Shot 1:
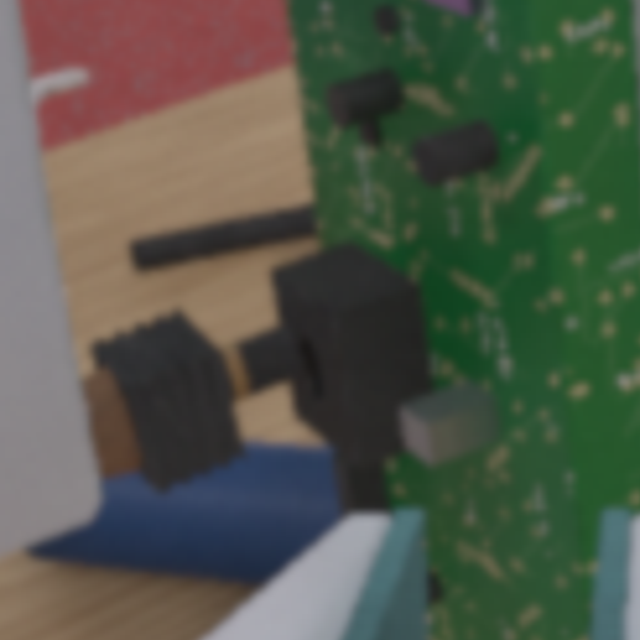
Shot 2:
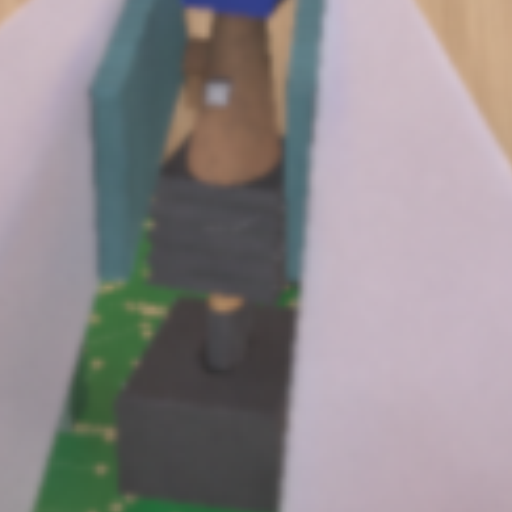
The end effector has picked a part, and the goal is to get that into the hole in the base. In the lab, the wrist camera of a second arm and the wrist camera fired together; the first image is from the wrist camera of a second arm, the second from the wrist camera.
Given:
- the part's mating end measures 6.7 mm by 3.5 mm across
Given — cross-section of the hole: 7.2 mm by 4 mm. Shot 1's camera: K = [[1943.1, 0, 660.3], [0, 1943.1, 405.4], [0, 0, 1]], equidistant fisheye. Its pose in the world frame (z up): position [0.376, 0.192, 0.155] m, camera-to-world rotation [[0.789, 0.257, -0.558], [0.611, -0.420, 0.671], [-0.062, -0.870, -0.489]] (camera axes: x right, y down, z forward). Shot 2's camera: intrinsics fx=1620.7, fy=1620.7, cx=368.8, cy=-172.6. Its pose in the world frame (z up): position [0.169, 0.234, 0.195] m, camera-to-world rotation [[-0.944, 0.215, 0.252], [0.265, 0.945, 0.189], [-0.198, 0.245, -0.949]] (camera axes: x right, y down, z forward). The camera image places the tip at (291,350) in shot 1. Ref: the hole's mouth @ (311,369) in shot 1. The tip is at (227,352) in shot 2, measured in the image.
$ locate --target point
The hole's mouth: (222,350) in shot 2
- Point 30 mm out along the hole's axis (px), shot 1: (54,467)
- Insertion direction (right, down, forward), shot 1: [0.80, -0.34, 0.49]
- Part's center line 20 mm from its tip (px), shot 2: (234,155)
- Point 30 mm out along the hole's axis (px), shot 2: (215,61)
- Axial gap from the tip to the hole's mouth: 1.5 mm
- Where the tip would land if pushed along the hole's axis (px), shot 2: (227,366)
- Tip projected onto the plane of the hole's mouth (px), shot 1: (303,345)
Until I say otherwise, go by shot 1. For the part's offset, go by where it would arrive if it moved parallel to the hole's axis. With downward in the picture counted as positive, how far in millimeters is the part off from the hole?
-2.7 mm
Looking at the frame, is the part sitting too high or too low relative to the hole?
Too high
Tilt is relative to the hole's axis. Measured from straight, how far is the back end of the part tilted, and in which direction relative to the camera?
4°, away from the camera
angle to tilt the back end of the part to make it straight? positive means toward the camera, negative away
+4°
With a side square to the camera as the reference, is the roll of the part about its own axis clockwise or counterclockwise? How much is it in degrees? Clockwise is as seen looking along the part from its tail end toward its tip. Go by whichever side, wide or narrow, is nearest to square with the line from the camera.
Can't tell exactly from this view: probably between 39° clockwise and 0°. A closer look or another angle would help.
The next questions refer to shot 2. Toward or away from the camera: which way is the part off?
Toward the camera
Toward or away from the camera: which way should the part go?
Away from the camera
